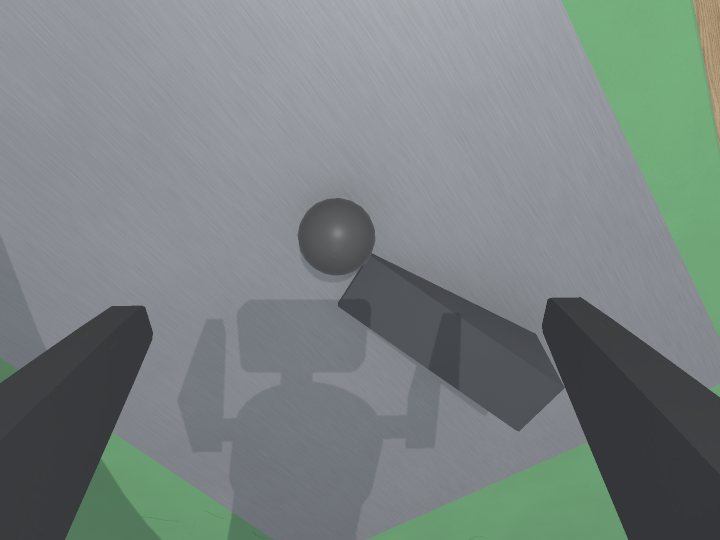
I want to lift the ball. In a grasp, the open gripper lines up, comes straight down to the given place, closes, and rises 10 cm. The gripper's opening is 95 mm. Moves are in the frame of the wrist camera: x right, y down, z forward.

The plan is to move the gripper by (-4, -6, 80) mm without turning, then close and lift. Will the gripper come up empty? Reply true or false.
true

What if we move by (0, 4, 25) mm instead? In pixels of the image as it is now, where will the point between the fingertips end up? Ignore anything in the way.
(348, 321)

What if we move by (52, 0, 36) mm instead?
(513, 304)

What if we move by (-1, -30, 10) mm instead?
(342, 198)

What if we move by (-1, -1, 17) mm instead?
(344, 305)

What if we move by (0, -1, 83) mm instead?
(352, 293)

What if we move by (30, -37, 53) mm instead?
(435, 197)

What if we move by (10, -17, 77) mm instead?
(376, 256)
